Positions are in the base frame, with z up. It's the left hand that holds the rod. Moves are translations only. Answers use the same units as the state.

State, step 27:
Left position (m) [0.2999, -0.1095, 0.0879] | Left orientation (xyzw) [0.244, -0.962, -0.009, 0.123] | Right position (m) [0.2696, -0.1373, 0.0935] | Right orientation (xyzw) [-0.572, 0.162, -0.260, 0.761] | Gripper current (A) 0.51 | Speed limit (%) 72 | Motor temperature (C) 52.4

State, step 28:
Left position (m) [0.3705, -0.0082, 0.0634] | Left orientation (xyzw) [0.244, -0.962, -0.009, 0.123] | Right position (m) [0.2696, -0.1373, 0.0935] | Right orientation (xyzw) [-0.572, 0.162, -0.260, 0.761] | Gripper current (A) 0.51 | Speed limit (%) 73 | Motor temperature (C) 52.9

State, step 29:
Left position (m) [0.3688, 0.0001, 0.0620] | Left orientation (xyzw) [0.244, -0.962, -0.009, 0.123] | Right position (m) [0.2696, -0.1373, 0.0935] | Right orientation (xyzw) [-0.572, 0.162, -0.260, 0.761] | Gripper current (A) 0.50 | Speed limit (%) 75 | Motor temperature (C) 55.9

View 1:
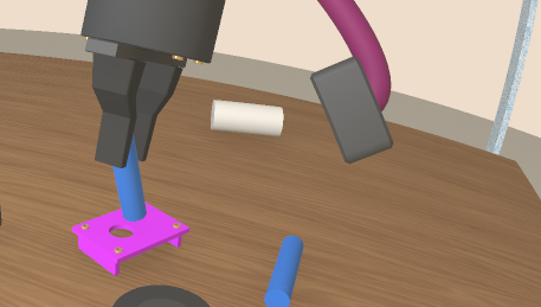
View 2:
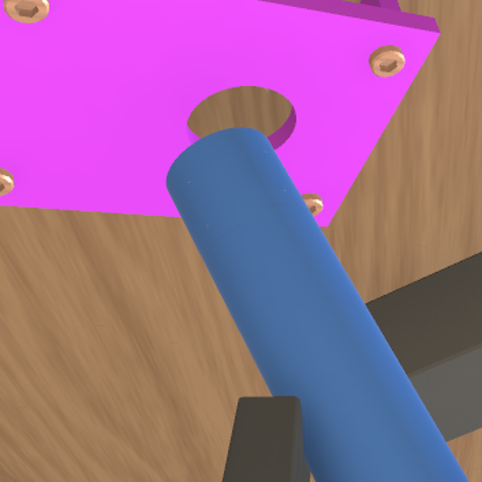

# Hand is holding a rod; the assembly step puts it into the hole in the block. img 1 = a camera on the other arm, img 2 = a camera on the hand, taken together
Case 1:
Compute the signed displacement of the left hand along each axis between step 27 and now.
[0.0689, 0.1096, -0.0259]
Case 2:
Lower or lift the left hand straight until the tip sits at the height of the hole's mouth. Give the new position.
[0.3688, 0.0001, 0.0508]
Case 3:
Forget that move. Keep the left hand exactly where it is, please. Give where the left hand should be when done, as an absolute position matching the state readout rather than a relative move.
[0.3688, 0.0001, 0.0620]
